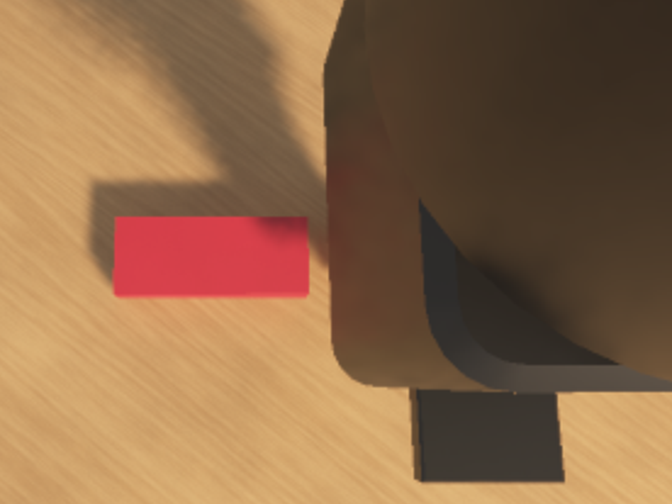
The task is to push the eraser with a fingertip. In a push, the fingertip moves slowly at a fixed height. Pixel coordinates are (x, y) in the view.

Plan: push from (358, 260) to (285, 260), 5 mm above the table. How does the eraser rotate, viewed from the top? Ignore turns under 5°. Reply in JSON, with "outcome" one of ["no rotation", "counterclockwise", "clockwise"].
{"outcome": "no rotation"}
